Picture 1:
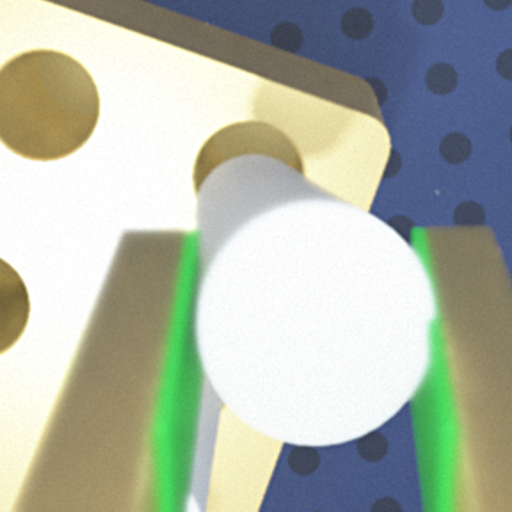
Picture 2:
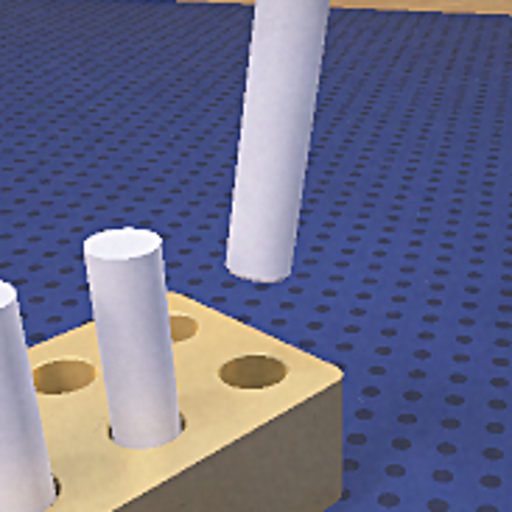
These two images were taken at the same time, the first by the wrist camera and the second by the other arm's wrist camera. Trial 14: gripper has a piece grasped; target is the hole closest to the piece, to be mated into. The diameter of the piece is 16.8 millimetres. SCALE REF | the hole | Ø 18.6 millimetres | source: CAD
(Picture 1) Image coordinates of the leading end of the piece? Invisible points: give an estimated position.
(252, 213)
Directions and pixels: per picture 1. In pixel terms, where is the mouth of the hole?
(248, 177)
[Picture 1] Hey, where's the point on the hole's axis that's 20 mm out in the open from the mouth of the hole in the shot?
(242, 209)
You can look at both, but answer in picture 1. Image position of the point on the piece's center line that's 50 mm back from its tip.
(277, 255)
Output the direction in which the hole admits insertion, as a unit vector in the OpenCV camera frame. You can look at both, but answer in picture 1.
[0.00, -0.08, 1.00]
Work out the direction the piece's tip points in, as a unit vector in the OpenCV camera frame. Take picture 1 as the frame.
[-0.10, 0.10, 0.99]
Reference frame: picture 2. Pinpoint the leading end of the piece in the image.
(257, 272)
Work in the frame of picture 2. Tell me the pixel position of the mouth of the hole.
(253, 370)
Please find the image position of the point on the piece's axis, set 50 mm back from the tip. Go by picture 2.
(283, 71)
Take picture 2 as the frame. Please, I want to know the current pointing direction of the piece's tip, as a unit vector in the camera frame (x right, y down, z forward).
[-0.16, 0.90, 0.41]
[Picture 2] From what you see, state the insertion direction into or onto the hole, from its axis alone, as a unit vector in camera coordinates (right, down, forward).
[-0.01, 0.84, 0.54]
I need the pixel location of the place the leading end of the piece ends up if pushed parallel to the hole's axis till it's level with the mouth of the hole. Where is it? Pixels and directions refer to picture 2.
(262, 368)
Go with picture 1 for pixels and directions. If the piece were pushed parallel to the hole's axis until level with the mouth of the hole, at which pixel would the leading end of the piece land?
(259, 166)
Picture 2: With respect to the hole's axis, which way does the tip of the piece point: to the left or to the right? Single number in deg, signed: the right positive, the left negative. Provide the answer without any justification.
-10
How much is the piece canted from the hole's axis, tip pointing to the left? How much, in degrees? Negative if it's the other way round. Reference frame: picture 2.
10
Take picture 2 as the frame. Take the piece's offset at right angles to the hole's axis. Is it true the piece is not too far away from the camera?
No
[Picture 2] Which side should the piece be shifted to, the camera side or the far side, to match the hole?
The camera side, 0.8 mm.
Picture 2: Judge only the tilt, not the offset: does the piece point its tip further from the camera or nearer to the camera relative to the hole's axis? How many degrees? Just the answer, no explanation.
nearer, 7°
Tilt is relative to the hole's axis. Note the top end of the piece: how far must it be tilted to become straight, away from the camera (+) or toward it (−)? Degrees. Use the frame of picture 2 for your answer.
-7°
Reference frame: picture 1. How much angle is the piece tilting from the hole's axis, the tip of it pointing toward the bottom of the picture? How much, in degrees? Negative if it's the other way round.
10
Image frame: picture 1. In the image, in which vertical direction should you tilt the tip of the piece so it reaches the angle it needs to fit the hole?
Up
